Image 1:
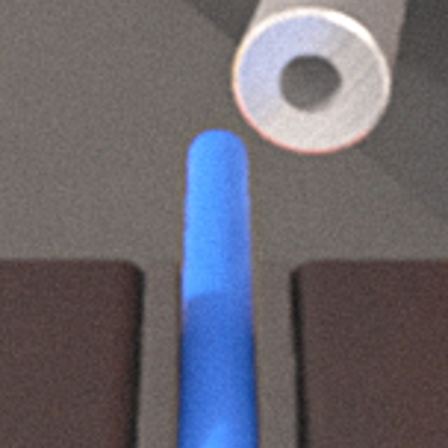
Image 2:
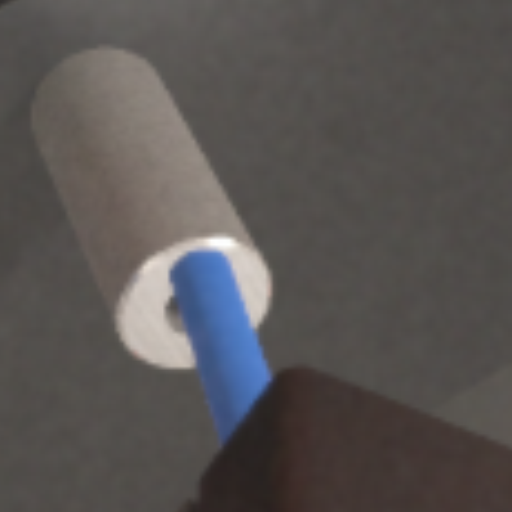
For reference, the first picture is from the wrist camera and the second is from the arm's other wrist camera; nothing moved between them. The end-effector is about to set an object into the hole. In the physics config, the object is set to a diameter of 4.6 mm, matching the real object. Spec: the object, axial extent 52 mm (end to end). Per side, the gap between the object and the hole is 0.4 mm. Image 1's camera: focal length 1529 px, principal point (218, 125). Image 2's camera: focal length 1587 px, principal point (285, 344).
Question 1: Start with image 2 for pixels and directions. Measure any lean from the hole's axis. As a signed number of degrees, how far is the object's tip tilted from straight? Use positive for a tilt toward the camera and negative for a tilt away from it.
+7°
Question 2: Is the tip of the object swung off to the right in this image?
Yes.
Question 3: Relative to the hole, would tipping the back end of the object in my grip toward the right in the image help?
Yes
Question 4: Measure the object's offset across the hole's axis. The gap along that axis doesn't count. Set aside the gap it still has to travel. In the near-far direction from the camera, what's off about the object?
It's too near the camera.
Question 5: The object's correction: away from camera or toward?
Away from the camera.
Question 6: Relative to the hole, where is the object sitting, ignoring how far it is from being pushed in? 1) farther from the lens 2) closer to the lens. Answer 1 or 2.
2
